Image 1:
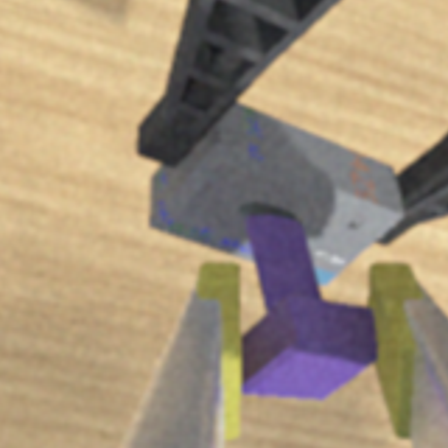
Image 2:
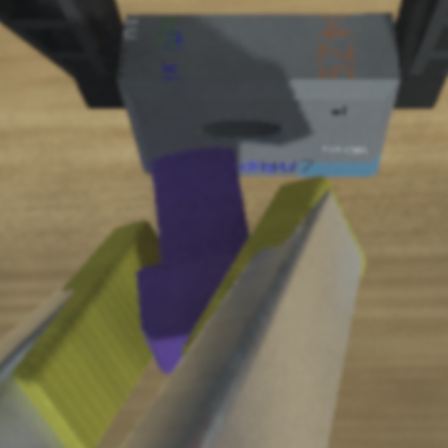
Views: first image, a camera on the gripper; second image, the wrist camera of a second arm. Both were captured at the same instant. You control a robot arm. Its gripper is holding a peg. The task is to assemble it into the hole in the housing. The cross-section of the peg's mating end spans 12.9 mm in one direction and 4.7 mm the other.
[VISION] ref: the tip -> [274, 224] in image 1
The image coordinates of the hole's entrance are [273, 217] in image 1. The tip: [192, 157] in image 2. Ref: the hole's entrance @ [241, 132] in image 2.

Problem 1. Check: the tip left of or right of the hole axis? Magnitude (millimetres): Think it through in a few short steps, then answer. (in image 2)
Tip at [192, 157], hole at [241, 132]
Gap along the axis ≈ 11.4 mm
Pushed straight in, it lands at [196, 97]
Its miss has a component of 46.0 px left
Scale that way ≈ 6.11 px/mm
Offset = 46.0 / 6.11 = 7.5 mm
Answer: left, 7.5 mm

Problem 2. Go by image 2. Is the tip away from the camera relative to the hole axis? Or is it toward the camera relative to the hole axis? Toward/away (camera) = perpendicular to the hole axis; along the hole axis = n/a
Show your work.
Image 2: tip at [192, 157], hole at [241, 132]
Image 1: tip at [274, 224], hole at [273, 217]
Let g be the gap along the axis, d the offset away from image 2's camera, and s the offset to the right in image 2
s ≈ -7.5 mm
In image 2 it looks 4.1 mm out along the axis: 0.82 g + 0.57 d + 0.02 s = 4.1
In image 1 it looks 0.2 mm across the axis (right is positive): -0.65 d + 0.76 s = 0.2
Solving: g = 11.5 mm, d = -9.1 mm
Answer: toward

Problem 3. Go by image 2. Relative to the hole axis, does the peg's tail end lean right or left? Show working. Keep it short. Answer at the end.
Tip at [192, 157]
20 mm back along its center line: [210, 278]
If it were straight, that would be at [184, 279]
The difference has a component of 25.2 px right
At about 7.24 px/mm, that's 25.2 / 7.24 = 3.5 mm
Its tail end leans asin(3.5 / 20) = 10° that way, so its tip points left
Answer: right

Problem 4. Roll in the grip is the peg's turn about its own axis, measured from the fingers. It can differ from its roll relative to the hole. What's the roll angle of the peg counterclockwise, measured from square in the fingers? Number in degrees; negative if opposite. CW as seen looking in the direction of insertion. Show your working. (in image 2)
Across its tip, its midline runs from [151, 163] to [233, 151]
Square in the fingers, that would run from [161, 174] to [226, 140]
So it's rolled about 32° clockwise
Answer: -32
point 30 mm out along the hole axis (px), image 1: [284, 347]
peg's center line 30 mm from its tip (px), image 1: [312, 376]
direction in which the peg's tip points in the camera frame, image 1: [-0.19, -0.81, 0.56]
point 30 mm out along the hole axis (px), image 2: [236, 297]
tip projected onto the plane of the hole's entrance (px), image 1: [270, 178]

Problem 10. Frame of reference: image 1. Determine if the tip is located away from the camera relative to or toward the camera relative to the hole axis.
toward

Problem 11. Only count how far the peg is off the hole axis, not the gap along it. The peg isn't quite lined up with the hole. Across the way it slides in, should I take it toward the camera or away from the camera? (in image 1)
away
